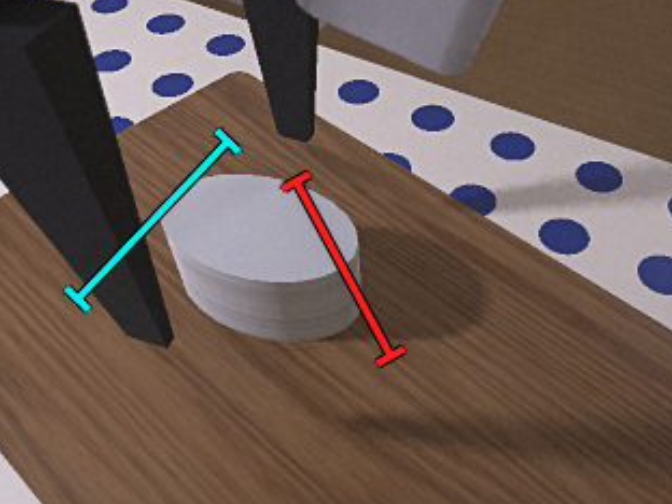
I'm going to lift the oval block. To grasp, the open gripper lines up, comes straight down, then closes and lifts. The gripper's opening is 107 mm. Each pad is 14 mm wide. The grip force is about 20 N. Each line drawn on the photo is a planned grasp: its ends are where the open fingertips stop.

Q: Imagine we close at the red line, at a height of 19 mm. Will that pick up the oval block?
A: No.
